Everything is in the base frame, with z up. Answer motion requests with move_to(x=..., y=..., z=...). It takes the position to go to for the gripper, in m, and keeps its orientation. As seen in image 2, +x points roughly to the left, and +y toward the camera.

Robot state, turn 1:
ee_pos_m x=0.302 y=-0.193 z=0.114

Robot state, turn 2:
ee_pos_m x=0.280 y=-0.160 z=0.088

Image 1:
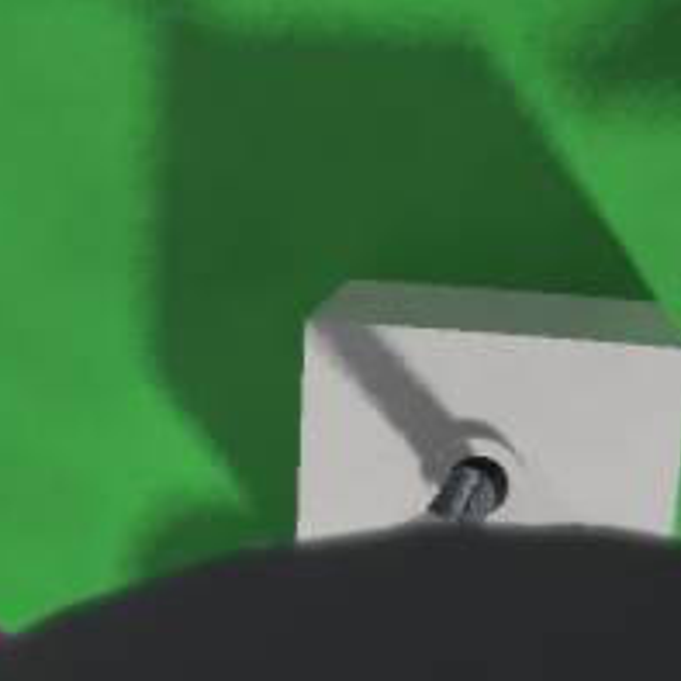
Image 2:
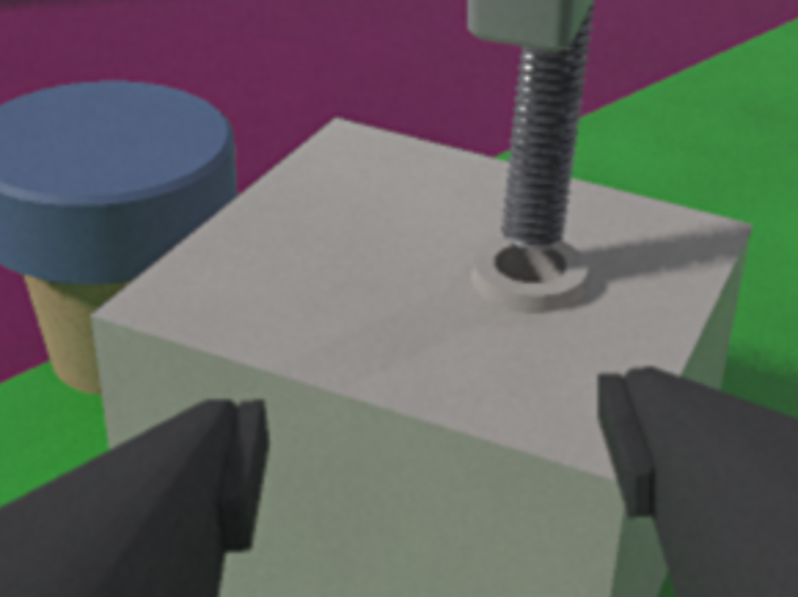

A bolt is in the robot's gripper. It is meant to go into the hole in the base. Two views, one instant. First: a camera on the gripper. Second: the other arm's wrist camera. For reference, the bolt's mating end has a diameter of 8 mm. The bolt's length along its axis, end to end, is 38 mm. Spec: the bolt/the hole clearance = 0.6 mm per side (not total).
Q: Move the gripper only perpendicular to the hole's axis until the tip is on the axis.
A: move_to(x=0.280, y=-0.159, z=0.088)
